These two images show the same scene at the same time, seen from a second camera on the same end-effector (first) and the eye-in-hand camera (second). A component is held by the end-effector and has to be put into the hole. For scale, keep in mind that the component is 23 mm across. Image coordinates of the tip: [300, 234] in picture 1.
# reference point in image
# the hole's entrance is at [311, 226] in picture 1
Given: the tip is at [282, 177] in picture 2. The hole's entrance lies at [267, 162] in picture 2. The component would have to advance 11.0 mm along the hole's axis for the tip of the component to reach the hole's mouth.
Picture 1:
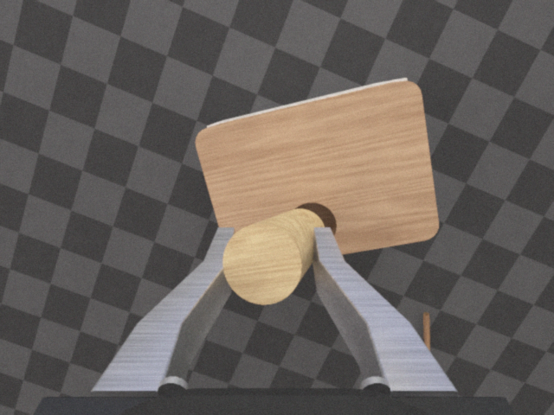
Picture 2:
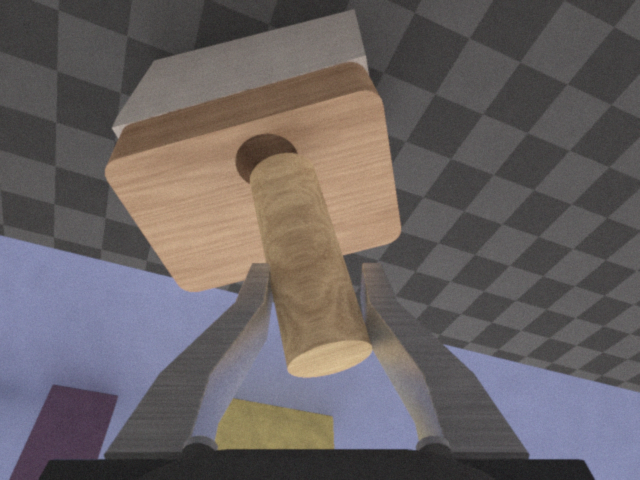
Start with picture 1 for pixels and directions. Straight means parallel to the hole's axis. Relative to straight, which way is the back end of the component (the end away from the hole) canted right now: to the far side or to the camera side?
Camera side
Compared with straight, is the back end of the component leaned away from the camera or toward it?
Toward the camera
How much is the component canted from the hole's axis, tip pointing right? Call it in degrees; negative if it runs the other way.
8
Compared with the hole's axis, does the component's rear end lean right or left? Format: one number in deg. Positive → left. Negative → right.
8
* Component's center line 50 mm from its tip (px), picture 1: [274, 253]
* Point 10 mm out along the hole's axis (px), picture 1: [311, 233]
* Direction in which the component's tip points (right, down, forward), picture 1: [0.23, -0.06, 0.97]
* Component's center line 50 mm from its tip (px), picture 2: [315, 303]
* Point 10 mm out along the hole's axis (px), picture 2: [268, 177]
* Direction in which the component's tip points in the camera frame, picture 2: [-0.23, -0.79, 0.56]
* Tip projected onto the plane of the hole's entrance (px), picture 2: [281, 161]
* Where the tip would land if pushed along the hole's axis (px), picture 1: [301, 226]
